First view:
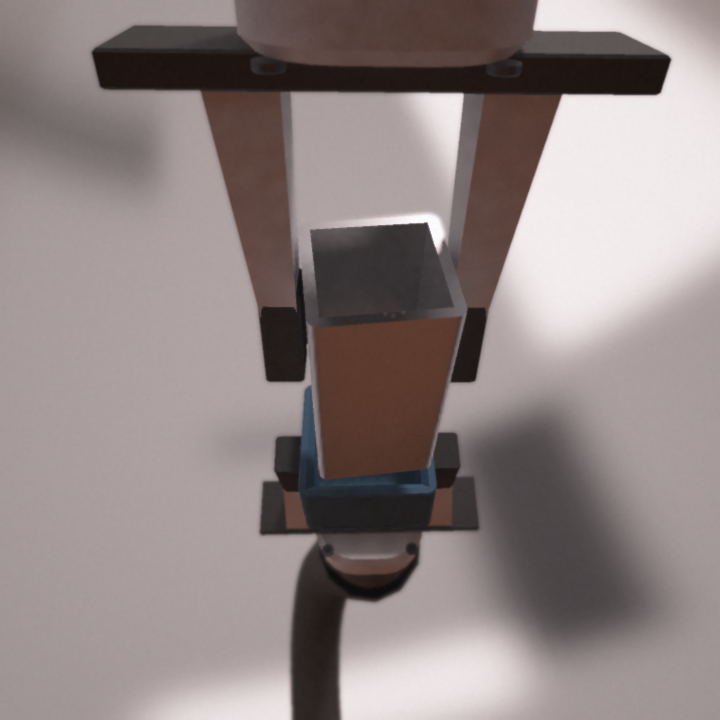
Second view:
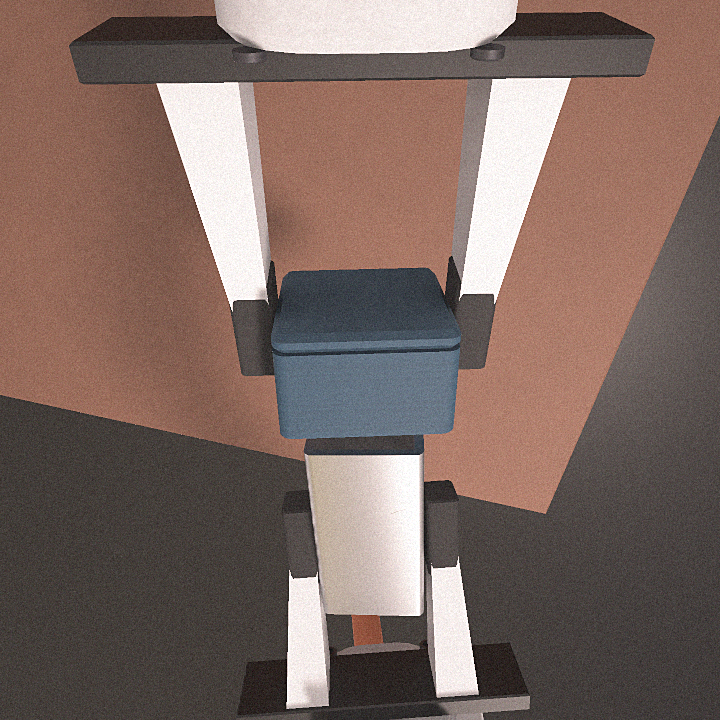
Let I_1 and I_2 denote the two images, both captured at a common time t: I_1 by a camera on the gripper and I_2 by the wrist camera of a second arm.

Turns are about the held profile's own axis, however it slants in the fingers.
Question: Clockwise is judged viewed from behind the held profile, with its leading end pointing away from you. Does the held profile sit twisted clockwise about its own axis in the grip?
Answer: No

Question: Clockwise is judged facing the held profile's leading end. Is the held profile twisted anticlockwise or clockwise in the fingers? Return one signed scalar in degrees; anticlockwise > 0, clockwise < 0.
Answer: -6

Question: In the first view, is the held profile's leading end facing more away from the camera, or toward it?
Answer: Away
